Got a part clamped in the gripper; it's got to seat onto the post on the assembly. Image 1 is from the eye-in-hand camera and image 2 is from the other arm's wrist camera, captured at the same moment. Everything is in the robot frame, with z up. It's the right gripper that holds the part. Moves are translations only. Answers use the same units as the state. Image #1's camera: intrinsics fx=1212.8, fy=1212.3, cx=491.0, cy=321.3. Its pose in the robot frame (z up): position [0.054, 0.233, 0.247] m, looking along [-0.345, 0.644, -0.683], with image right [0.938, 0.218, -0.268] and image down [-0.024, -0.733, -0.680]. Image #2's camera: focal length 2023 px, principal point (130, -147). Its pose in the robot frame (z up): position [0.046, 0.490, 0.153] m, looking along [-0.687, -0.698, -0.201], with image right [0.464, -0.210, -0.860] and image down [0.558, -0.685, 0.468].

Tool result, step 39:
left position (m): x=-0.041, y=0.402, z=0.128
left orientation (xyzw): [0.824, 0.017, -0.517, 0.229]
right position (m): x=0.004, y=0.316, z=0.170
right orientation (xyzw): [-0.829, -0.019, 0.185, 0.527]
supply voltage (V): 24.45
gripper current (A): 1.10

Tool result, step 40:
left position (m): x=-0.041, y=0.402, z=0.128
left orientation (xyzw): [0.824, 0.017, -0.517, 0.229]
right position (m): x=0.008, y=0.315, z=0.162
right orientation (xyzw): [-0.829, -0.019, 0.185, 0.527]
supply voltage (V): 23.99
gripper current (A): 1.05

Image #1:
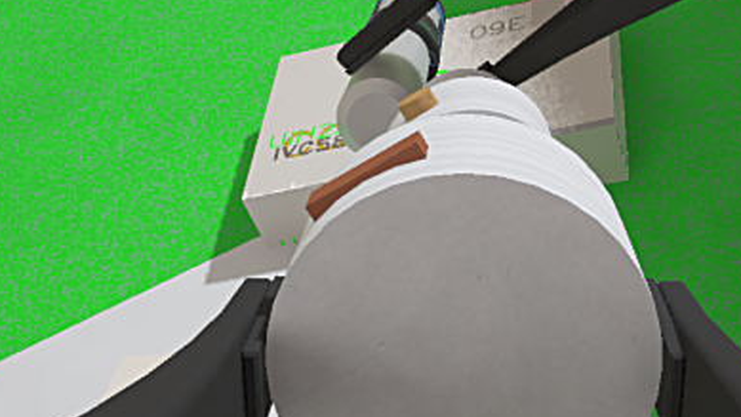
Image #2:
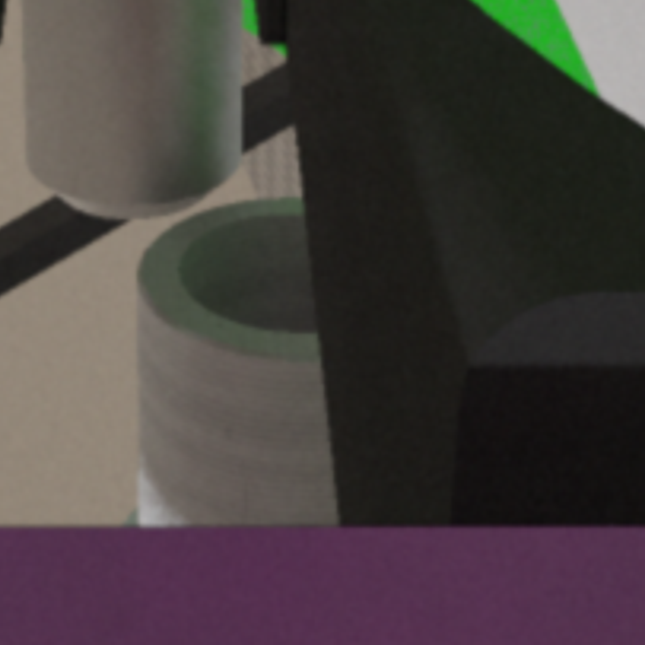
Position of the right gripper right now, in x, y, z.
x=0.008, y=0.315, z=0.162
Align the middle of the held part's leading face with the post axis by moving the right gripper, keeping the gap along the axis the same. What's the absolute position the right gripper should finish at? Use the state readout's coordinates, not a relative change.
x=-0.006, y=0.312, z=0.167
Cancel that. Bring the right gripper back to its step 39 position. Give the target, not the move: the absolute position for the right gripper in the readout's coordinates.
x=0.004, y=0.316, z=0.170
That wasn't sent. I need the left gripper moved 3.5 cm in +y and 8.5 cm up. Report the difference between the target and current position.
x=0.000, y=0.035, z=0.085
